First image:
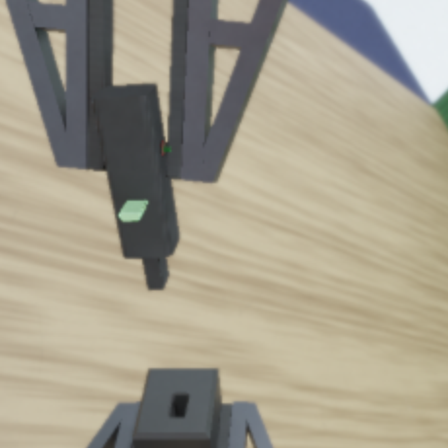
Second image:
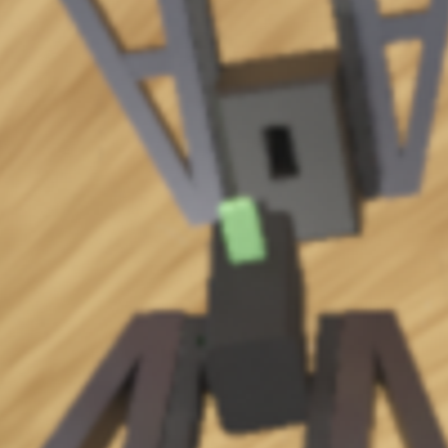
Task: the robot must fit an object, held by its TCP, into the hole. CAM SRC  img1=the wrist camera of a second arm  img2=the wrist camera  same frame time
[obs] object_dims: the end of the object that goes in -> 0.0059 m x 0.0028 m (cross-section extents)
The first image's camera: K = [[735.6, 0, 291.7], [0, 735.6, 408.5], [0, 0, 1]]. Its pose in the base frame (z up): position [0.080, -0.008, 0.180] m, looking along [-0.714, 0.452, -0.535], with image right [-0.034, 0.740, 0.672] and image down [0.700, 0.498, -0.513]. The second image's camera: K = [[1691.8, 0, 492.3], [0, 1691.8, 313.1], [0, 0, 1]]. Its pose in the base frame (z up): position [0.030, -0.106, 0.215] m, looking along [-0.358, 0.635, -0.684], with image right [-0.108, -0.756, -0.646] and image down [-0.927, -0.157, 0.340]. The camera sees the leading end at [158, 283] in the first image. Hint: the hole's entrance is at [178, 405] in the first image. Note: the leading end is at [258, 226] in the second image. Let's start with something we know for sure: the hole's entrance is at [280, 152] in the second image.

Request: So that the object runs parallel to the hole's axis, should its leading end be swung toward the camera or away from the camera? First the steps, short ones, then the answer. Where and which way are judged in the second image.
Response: If it were straight, the object would be seen about 19° from end-on
It's seen about 28° from end-on
Its tail end leans 28 - 19 = 9° away from the camera, so its leading end points toward the camera
=> Away
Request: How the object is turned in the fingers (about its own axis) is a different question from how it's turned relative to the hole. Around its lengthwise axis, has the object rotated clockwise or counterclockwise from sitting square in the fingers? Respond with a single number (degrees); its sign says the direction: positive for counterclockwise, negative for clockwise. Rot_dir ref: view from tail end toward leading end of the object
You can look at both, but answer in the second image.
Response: +6
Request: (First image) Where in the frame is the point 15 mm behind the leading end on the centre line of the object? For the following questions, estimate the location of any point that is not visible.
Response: [142, 192]
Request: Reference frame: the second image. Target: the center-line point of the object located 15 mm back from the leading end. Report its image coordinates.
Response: [258, 302]
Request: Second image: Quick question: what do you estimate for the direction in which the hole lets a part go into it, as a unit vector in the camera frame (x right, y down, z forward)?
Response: [-0.04, -0.36, 0.93]
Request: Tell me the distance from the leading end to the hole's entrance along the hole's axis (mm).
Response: 27.8
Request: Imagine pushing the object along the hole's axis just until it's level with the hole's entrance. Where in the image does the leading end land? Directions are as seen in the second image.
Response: [279, 152]
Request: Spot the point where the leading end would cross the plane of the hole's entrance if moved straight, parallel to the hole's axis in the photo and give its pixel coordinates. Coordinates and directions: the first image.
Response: [179, 405]
